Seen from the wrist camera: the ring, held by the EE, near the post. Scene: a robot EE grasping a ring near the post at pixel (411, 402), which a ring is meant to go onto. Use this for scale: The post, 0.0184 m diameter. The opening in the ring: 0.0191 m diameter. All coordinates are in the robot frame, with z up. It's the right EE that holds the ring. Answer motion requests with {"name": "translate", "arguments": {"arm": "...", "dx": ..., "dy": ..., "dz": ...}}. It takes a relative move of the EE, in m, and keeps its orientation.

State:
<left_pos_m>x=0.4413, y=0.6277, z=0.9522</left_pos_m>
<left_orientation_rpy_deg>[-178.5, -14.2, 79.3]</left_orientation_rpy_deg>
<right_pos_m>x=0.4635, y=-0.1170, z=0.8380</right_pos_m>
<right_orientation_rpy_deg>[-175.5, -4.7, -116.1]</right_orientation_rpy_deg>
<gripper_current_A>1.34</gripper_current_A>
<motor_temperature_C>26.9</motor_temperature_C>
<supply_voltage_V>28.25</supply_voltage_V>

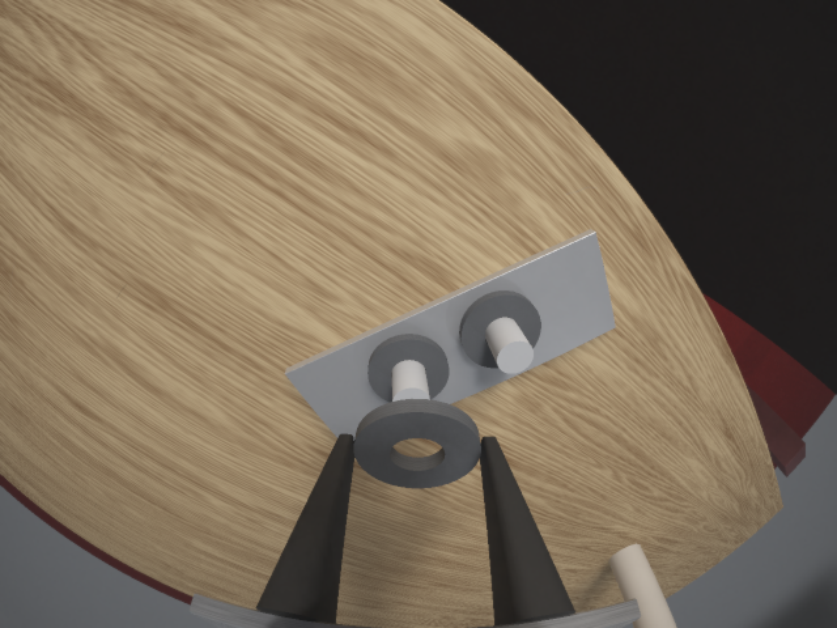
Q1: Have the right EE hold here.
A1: {"name": "translate", "arguments": {"arm": "right", "dx": 0.0000, "dy": 0.0000, "dz": 0.0000}}
